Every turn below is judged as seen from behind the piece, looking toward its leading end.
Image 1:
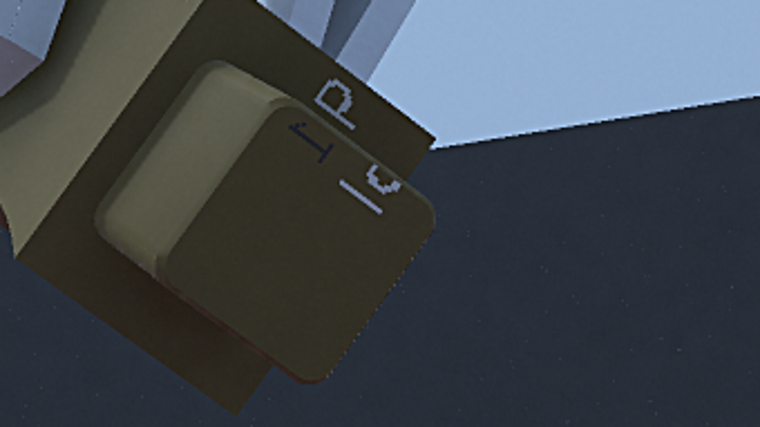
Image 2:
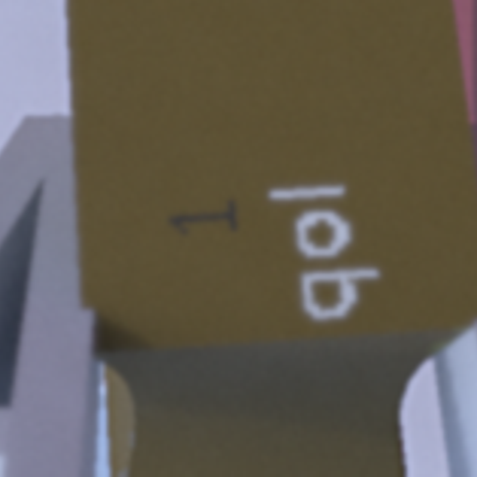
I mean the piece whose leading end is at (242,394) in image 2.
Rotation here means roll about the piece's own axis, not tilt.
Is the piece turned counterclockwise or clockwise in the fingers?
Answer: counterclockwise
